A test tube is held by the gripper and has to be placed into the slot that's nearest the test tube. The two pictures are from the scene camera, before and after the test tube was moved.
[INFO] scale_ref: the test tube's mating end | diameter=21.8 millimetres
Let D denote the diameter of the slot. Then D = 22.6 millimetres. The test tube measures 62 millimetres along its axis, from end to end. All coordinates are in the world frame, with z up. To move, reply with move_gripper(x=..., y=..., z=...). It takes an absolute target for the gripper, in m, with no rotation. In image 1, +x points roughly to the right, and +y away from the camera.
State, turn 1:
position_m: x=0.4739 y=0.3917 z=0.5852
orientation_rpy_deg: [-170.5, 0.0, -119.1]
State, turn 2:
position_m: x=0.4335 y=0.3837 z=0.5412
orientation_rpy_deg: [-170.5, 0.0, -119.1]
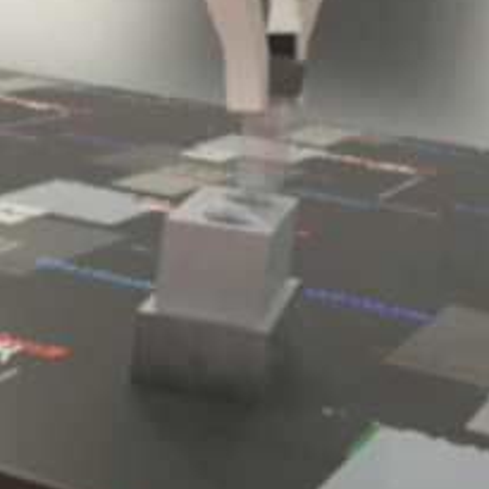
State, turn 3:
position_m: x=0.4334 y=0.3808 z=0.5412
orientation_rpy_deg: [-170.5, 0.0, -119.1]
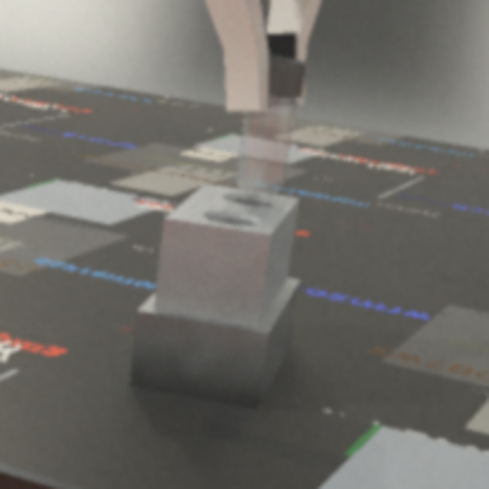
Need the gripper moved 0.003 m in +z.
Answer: move_gripper(x=0.4334, y=0.3808, z=0.5442)

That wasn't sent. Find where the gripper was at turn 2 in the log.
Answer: x=0.4335 y=0.3837 z=0.5412
